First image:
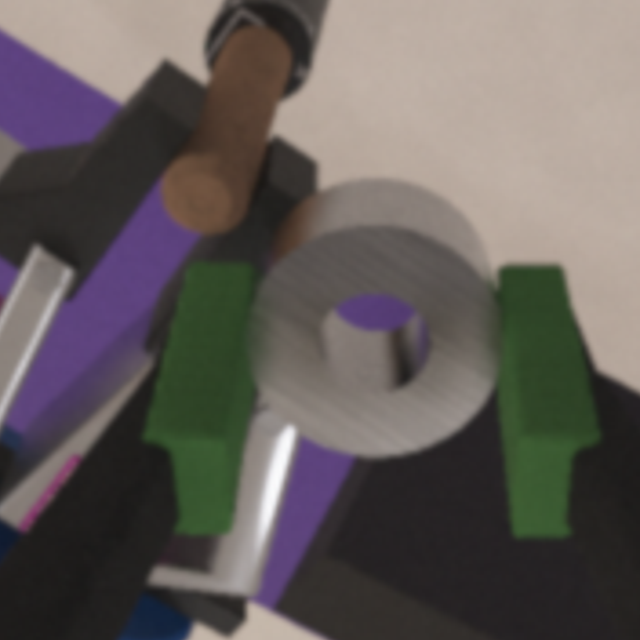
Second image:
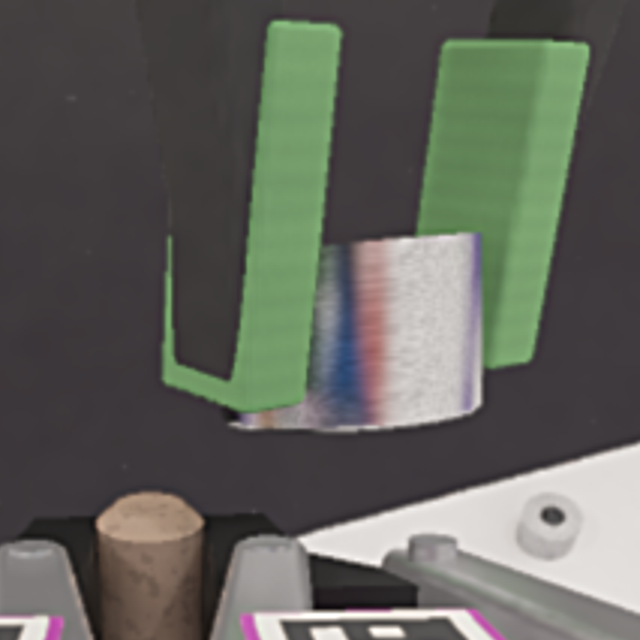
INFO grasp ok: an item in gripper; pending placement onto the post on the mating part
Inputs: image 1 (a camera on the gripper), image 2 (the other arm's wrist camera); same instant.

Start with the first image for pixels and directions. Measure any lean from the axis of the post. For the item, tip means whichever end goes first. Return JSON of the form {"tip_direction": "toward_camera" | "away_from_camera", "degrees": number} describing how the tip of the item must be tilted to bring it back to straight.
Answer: {"tip_direction": "toward_camera", "degrees": 8}
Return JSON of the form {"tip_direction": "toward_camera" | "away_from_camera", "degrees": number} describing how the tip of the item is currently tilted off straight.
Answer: {"tip_direction": "away_from_camera", "degrees": 8}
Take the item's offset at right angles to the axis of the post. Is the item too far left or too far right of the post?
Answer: right
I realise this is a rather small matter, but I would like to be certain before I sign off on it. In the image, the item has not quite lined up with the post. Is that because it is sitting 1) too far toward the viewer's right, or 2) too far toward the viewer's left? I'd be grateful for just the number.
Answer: 1
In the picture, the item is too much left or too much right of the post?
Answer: Too much right
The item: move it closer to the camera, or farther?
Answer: Closer
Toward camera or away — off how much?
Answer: 2 mm away from the camera.
